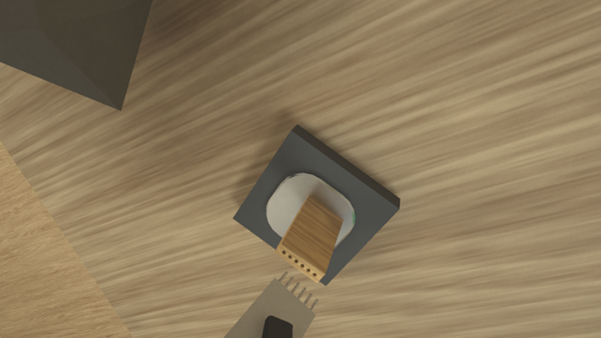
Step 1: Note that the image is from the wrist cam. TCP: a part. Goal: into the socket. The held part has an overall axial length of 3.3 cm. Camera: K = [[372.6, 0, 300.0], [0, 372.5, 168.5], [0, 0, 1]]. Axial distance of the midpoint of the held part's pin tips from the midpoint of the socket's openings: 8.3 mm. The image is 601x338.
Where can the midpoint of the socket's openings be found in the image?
(299, 263)

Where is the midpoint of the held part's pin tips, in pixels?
(301, 286)

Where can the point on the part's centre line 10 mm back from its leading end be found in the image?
(287, 306)

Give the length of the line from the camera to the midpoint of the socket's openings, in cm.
12.9 cm

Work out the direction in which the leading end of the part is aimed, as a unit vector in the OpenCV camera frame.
[0.43, -0.33, 0.84]

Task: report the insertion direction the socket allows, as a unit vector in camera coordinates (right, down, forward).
[0.27, -0.37, 0.89]

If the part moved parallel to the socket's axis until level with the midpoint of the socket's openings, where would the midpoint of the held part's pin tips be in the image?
(308, 269)

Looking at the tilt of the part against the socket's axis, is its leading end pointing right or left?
Right

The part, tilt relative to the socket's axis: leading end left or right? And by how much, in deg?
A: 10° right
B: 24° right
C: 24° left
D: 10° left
A

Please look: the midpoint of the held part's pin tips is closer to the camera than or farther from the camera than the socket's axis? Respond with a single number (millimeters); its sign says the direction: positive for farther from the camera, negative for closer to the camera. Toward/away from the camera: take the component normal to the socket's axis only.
0.7
